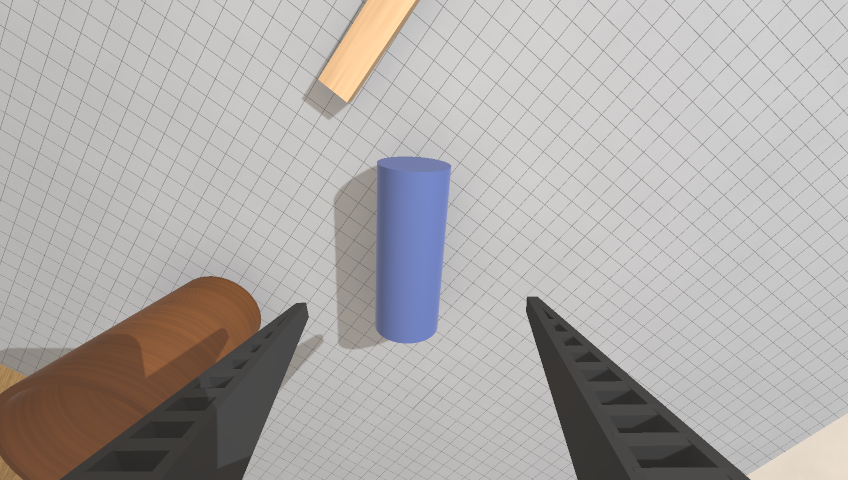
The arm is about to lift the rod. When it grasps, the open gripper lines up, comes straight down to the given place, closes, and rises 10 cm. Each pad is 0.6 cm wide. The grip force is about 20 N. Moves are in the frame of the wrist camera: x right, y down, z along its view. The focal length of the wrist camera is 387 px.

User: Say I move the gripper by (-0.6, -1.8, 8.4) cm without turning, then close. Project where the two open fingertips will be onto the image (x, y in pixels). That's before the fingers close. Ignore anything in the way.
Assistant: (340, 250) and (475, 246)

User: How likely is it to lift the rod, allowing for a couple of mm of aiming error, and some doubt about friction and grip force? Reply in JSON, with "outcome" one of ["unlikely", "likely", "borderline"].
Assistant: {"outcome": "likely"}

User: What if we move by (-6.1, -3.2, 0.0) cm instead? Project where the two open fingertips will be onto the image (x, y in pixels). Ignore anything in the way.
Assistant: (132, 217) and (347, 209)

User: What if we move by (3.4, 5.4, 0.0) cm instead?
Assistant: (403, 463) and (624, 462)

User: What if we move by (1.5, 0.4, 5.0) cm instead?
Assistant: (369, 300) and (529, 295)

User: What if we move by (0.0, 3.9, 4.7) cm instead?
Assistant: (337, 374) and (499, 371)
